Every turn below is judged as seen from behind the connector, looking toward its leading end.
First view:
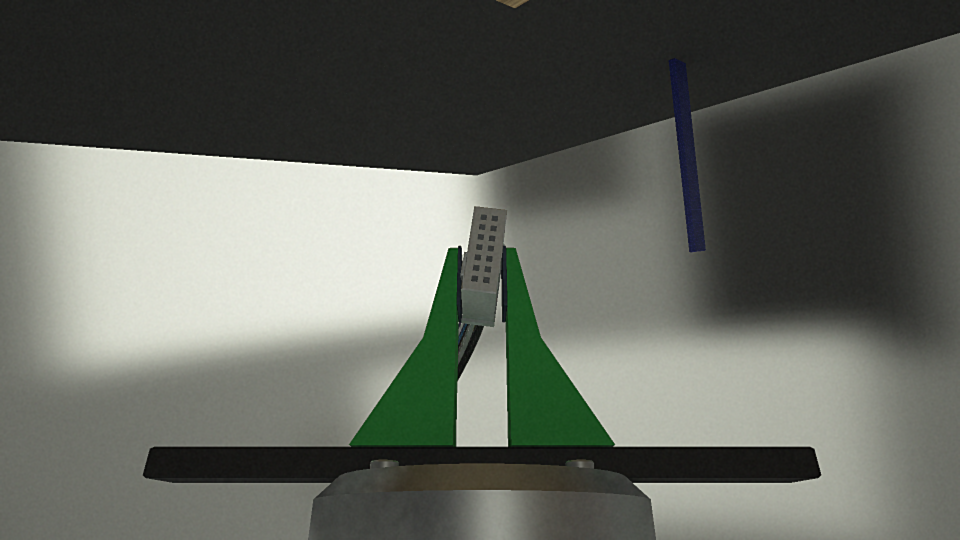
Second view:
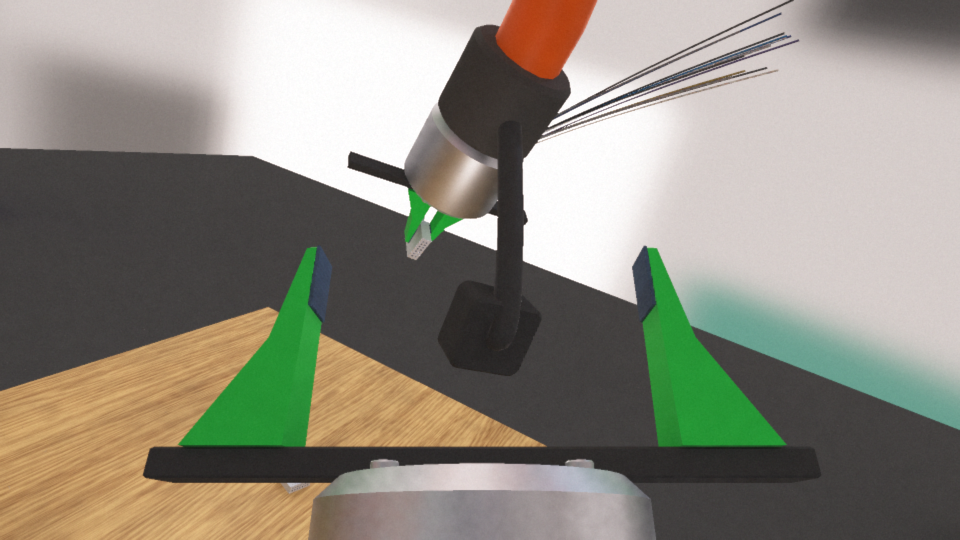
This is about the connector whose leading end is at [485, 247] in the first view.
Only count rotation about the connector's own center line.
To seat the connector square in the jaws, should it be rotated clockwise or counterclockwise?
clockwise
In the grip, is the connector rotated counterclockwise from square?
yes
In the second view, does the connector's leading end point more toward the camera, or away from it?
toward
